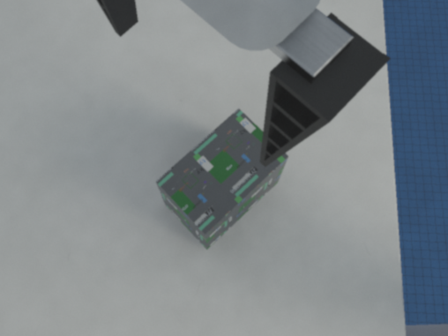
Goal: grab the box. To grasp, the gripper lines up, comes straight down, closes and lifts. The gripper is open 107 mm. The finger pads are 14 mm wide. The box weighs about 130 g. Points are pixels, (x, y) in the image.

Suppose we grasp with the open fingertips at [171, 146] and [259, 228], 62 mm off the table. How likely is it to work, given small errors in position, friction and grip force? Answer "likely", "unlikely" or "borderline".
likely
